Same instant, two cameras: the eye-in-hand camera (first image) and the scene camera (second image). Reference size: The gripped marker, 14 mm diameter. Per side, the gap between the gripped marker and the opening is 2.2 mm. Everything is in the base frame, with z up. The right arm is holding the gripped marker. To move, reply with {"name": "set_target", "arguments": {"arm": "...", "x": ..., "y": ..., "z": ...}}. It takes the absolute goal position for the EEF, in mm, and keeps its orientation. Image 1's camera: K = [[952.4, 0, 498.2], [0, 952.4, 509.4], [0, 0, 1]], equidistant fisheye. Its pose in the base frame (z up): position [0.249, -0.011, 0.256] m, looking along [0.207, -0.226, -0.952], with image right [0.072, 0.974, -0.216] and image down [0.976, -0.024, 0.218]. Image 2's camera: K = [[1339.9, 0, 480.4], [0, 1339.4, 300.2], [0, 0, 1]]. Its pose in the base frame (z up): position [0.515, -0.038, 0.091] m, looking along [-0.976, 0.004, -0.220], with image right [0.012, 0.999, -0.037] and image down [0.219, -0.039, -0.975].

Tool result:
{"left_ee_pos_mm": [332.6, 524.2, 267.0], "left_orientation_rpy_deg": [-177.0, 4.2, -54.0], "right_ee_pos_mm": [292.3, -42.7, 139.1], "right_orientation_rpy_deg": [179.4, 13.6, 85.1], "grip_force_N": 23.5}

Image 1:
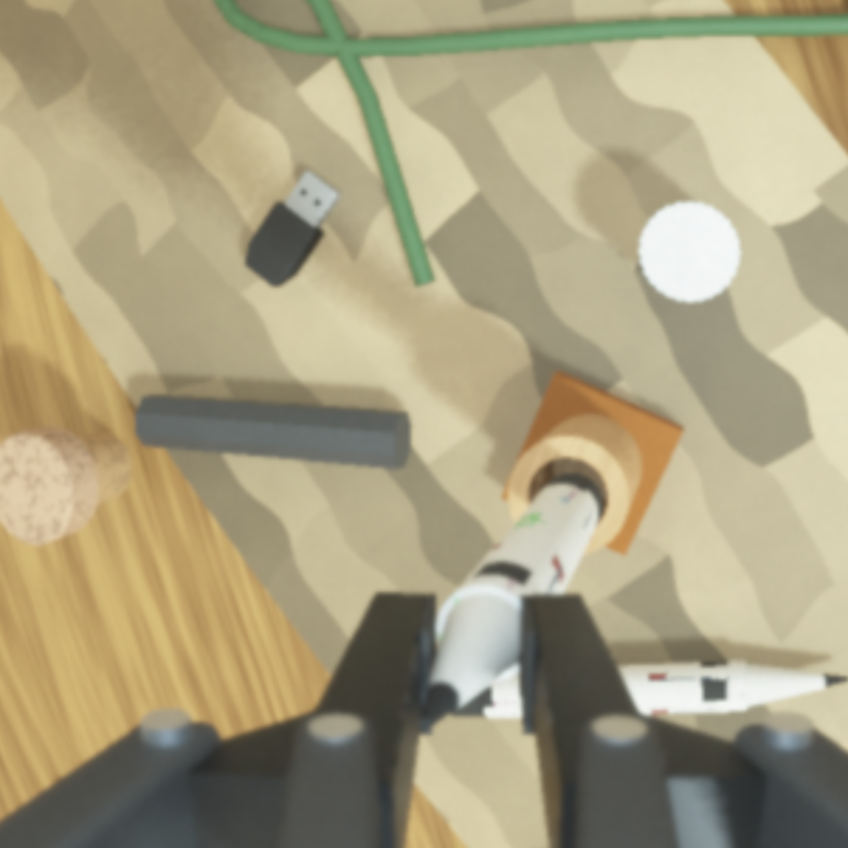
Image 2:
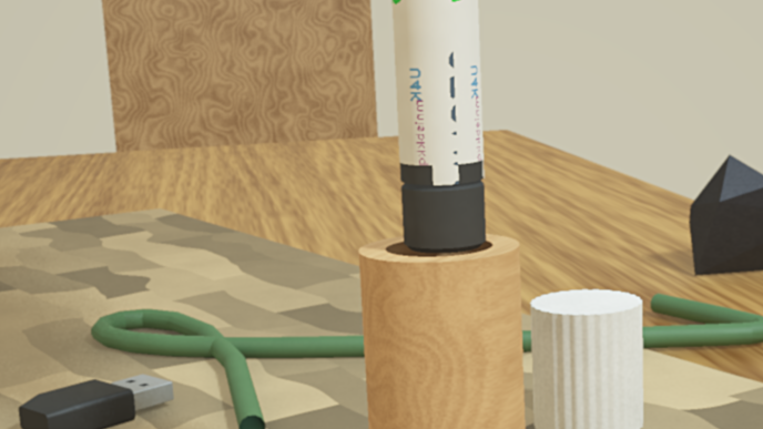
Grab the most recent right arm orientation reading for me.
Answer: [179.4, 13.6, 85.1]

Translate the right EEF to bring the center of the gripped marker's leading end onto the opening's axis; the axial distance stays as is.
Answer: {"name": "set_target", "arguments": {"arm": "right", "x": 291.1, "y": -43.8, "z": 139.1}}

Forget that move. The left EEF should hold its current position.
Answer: {"name": "set_target", "arguments": {"arm": "left", "x": 332.6, "y": 524.2, "z": 267.0}}
